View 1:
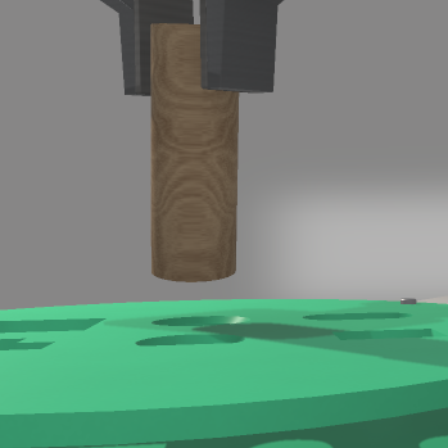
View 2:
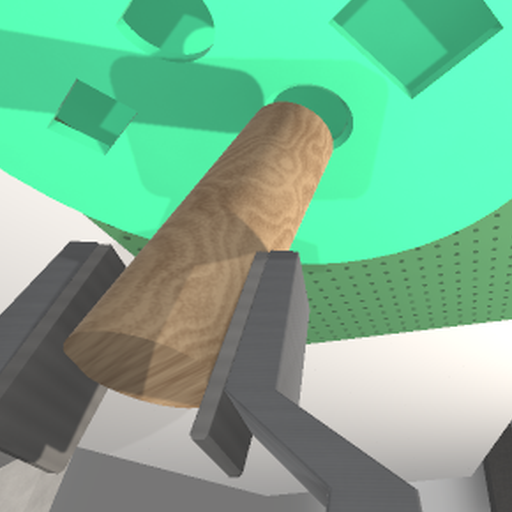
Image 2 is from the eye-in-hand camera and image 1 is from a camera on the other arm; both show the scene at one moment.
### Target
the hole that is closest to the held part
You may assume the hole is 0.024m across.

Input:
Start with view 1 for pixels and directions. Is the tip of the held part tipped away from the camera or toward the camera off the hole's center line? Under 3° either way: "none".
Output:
Away
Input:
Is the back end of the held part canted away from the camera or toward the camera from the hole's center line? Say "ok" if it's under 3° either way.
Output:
Toward
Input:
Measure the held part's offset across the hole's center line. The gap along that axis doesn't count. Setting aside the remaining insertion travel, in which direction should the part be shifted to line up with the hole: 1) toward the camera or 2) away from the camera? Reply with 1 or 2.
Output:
2
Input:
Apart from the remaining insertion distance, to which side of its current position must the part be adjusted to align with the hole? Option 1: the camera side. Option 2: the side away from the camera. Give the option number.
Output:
2
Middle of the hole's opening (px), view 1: (201, 320)
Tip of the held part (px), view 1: (194, 270)
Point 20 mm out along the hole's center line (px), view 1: (201, 250)
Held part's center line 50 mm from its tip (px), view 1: (195, 91)
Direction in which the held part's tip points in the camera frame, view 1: [-0.04, 0.99, 0.16]
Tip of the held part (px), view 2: (292, 139)
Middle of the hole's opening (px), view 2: (309, 121)
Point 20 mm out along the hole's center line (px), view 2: (302, 165)
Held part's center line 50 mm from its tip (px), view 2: (203, 281)
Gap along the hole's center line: 15 mm
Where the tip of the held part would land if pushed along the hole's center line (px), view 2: (298, 108)
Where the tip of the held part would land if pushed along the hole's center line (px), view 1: (193, 322)
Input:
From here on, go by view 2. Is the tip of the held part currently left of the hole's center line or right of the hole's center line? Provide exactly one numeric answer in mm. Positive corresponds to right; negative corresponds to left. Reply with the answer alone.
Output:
-4
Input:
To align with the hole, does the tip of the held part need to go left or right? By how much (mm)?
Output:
Right, 4 mm
